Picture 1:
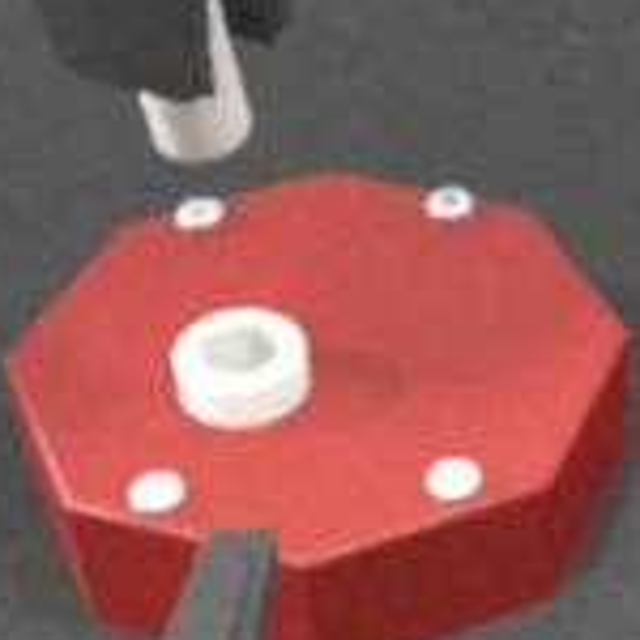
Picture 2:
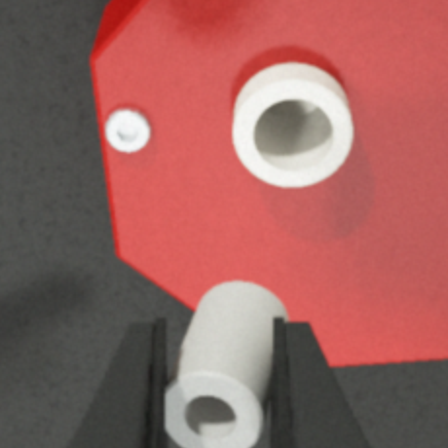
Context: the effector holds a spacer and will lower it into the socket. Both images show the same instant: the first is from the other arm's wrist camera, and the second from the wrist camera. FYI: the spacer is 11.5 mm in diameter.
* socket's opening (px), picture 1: [239, 349]
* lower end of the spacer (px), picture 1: [202, 128]
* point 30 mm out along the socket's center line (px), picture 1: [209, 163]
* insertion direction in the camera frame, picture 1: [0.01, 0.73, 0.69]
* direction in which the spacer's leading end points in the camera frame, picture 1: [0.09, 0.60, 0.80]
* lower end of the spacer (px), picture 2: [243, 322]
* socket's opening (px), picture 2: [293, 135]
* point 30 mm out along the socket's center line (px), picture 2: [299, 239]
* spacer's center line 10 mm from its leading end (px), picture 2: [225, 372]
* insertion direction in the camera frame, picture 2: [-0.04, -0.39, 0.92]
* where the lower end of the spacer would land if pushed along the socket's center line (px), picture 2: [245, 166]
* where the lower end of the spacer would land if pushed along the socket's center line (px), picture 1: [245, 388]
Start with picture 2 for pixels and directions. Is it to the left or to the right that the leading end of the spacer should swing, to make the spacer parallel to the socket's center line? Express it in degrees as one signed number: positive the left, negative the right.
11
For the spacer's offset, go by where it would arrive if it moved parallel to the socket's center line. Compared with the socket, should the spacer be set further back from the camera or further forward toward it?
Further forward
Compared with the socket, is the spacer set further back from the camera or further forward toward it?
Further back
